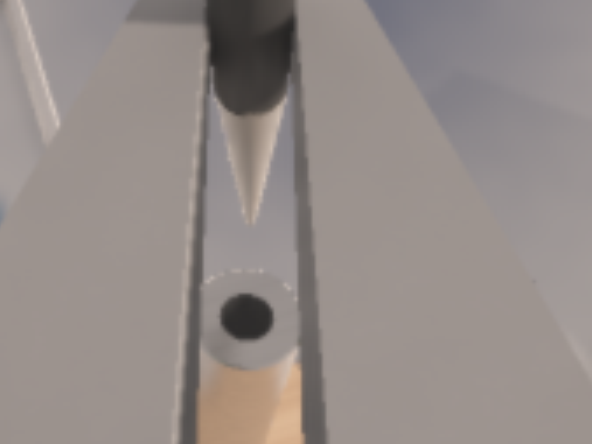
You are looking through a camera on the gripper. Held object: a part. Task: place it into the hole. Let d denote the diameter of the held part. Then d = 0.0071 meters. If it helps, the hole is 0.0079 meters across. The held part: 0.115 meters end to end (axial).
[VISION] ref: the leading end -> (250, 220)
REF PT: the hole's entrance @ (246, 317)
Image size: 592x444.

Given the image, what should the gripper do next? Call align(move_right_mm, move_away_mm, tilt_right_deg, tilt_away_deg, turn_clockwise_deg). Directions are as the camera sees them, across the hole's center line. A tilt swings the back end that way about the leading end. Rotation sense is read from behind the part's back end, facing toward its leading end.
align(2.5, -7.6, 2, 19, 0)
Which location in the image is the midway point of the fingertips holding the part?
(250, 9)
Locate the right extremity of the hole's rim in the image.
(273, 322)
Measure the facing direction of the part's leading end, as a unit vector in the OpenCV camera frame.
[-0.01, 0.47, 0.88]
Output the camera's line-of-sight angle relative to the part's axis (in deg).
14 degrees
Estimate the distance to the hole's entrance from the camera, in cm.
16.9 cm
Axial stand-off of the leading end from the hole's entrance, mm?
14 mm
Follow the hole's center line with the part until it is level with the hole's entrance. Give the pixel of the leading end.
(239, 270)
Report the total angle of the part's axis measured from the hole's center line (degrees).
19 degrees
